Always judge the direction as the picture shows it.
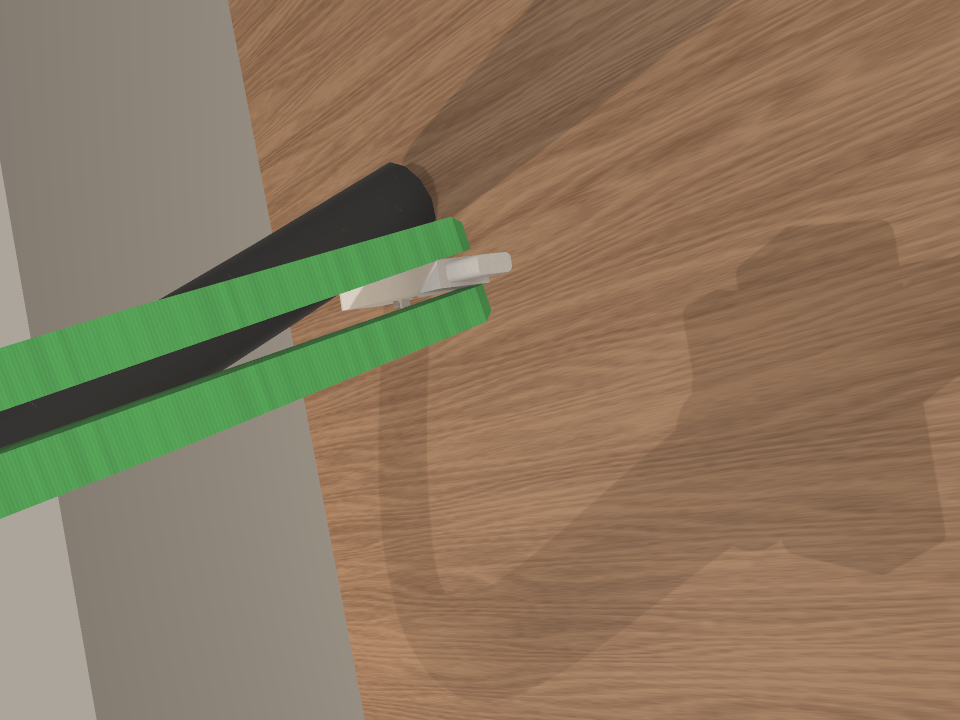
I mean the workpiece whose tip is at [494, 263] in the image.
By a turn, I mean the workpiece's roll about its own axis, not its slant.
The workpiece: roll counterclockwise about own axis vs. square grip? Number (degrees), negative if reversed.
-11.9
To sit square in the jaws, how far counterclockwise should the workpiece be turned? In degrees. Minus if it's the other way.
+11.9
